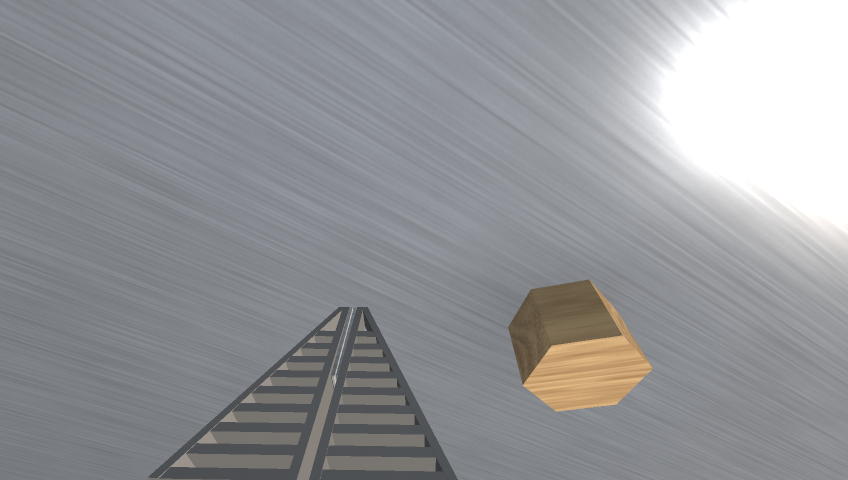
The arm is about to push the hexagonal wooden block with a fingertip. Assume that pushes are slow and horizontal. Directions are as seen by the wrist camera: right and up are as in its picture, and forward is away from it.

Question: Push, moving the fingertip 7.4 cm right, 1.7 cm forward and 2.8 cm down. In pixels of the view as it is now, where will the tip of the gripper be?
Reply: [566, 382]

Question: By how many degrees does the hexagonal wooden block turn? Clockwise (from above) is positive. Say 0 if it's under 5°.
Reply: -40

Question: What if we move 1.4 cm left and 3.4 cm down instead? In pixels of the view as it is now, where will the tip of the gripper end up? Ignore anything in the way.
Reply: [310, 421]

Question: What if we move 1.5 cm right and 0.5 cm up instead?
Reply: [400, 297]

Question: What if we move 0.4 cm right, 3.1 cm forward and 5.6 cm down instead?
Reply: [379, 436]
